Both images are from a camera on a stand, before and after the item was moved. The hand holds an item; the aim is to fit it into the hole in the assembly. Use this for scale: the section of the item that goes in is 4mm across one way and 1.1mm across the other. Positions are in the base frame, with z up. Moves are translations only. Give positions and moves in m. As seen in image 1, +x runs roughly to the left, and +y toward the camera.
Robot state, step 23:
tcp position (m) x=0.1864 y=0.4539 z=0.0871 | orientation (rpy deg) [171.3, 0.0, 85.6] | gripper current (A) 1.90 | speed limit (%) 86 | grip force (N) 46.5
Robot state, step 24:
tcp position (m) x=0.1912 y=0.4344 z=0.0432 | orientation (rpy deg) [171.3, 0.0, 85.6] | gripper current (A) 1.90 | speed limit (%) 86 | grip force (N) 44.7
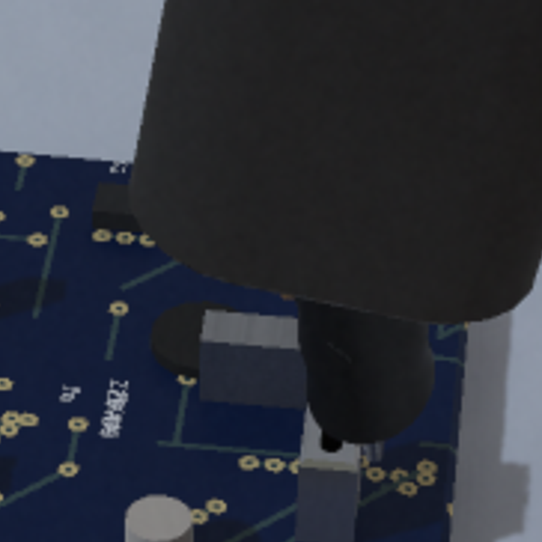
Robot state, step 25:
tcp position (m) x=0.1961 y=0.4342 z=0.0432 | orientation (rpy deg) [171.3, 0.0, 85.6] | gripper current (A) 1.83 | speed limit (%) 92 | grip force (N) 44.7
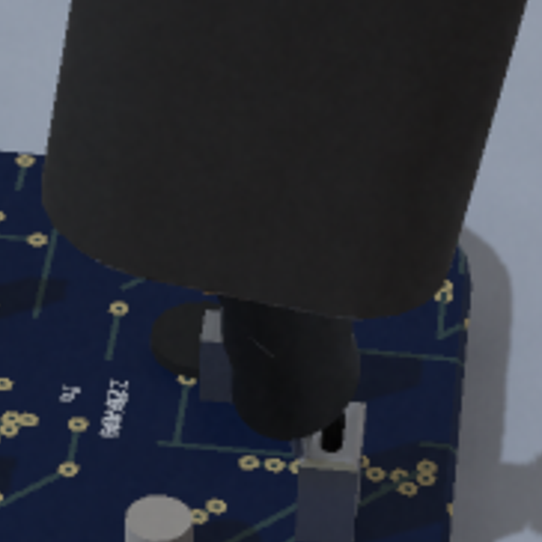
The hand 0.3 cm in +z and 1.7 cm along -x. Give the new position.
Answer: x=0.1791 y=0.4342 z=0.0462

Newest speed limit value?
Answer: 92%
